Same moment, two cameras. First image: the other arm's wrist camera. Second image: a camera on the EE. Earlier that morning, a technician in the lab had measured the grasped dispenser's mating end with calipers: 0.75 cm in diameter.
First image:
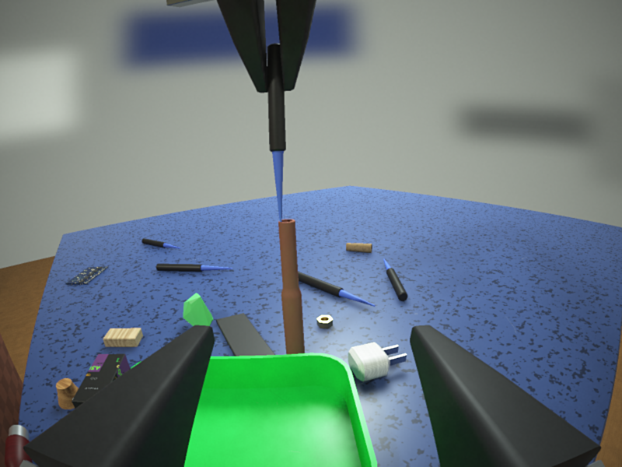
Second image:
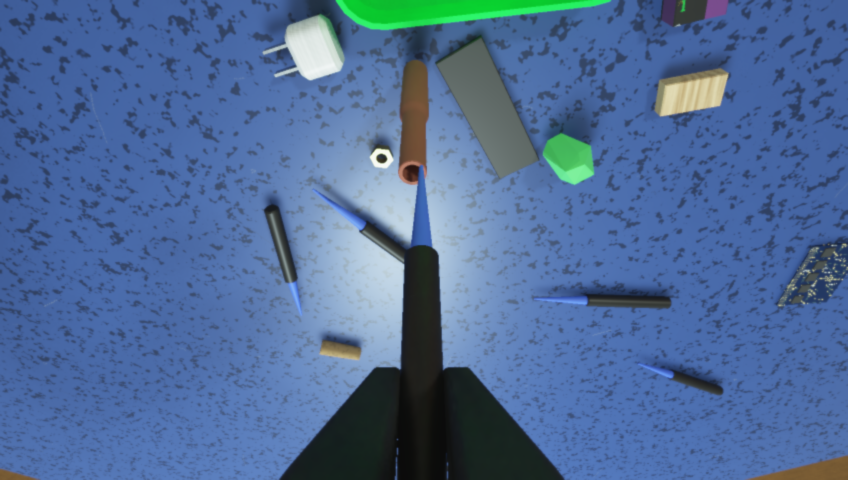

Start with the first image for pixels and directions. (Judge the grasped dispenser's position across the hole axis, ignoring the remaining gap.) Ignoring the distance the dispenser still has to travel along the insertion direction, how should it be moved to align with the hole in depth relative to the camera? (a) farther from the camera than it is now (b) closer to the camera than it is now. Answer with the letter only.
a

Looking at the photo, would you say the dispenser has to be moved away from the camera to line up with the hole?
Yes

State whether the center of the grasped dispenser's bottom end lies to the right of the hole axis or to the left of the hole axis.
Left

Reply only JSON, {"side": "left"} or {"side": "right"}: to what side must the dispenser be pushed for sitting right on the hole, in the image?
{"side": "right"}

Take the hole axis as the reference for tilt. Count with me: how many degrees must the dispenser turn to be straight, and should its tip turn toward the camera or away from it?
5.6 degrees, away from the camera.

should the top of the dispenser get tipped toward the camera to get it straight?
yes

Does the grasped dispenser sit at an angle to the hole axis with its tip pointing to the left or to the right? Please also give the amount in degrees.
0.7° left
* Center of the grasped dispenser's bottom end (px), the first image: (280, 221)
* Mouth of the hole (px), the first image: (286, 220)
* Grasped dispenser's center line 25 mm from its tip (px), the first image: (279, 183)
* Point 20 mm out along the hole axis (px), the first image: (285, 190)
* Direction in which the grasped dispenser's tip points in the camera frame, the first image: [0.04, 0.99, 0.16]
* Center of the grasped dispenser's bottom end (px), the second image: (421, 166)
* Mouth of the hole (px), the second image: (412, 173)
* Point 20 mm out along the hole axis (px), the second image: (411, 203)
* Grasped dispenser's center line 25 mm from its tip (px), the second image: (421, 210)
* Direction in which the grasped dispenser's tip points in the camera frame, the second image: [0.00, -0.72, 0.69]
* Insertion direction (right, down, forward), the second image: [0.00, -0.65, 0.76]
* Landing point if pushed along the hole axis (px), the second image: (421, 166)
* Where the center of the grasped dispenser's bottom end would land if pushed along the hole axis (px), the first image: (280, 221)
